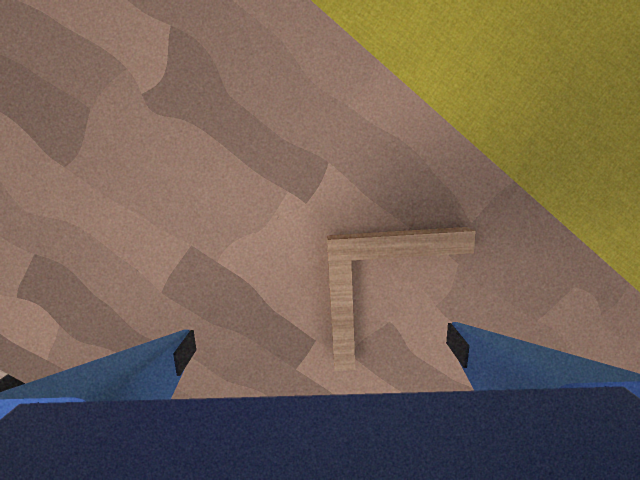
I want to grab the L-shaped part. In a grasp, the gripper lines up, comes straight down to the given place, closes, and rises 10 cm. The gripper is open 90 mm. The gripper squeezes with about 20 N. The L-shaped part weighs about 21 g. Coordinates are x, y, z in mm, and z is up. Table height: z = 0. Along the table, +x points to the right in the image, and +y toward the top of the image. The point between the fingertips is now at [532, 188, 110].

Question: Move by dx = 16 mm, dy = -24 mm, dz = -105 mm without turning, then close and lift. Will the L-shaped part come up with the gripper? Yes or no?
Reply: Yes

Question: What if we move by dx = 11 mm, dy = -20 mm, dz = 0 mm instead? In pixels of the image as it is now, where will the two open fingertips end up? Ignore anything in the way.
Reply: [230, 387] and [470, 380]

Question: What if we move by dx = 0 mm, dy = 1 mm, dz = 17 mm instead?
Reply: [173, 370] and [469, 362]

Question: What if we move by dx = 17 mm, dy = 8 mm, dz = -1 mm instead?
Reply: [241, 317] and [493, 310]

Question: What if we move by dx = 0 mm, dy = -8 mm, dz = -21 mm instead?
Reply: [215, 328] and [425, 322]
